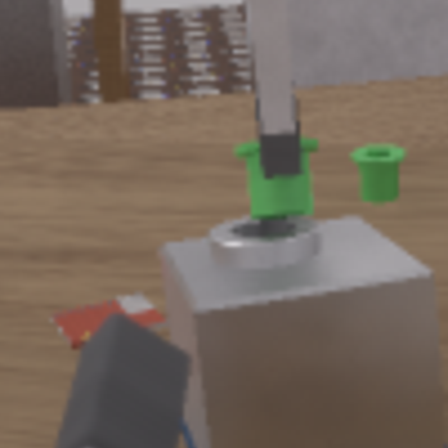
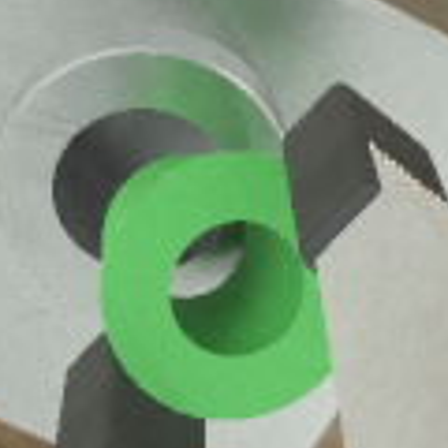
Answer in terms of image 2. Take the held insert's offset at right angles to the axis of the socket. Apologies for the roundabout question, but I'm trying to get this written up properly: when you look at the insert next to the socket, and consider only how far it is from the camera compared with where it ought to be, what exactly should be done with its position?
Move it closer to the camera
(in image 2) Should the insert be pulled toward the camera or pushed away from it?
pulled
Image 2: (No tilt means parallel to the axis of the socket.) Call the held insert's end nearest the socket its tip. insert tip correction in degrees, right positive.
12
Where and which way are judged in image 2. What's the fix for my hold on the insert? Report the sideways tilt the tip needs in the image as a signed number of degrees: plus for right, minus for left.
12°
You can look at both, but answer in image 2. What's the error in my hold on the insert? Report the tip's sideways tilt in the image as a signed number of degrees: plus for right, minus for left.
-12°
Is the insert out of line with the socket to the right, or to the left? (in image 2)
right
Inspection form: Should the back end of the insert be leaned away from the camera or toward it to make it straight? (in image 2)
The back end should be leaned 15° away from the camera.
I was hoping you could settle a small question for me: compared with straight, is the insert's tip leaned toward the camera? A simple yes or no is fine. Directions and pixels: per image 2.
No
